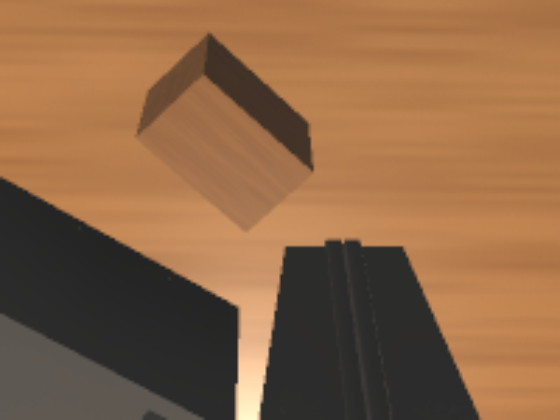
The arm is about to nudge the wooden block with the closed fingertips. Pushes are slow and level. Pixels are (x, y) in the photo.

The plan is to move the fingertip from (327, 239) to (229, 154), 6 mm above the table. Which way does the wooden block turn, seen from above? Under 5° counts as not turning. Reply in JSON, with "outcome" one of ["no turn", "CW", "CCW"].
{"outcome": "CW"}
